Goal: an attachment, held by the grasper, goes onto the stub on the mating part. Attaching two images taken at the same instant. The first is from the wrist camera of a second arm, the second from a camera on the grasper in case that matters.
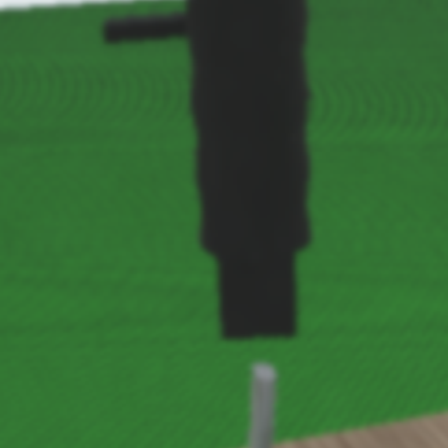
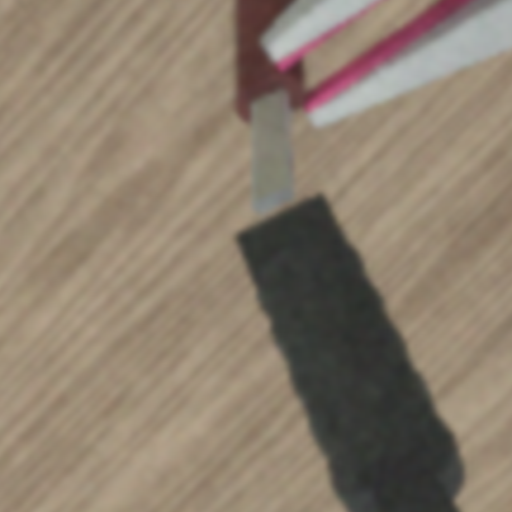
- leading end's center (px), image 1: (258, 315)
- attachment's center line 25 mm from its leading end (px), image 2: (340, 346)
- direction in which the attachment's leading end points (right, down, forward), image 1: [0.10, 0.88, 0.47]
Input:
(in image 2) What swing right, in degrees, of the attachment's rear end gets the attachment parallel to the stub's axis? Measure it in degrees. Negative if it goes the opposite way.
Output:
-13
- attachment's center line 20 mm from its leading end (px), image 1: (252, 167)
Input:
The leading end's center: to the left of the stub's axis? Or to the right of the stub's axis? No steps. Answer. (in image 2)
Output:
right
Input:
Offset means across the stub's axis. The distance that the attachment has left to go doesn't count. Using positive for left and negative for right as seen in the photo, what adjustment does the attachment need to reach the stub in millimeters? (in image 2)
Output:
+2.1 mm
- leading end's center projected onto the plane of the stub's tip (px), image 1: (256, 375)
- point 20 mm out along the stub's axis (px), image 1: (270, 222)
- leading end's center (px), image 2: (289, 235)
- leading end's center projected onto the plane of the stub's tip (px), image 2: (288, 202)
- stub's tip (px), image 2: (273, 200)
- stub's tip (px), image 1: (264, 371)
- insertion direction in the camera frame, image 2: [-0.02, -0.60, 0.80]
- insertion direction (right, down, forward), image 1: [0.00, 0.96, 0.28]
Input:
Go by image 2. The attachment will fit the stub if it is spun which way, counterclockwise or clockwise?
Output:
counterclockwise
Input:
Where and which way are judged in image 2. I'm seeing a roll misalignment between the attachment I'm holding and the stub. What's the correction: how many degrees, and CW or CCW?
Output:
6° CCW
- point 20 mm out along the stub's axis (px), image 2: (276, 285)
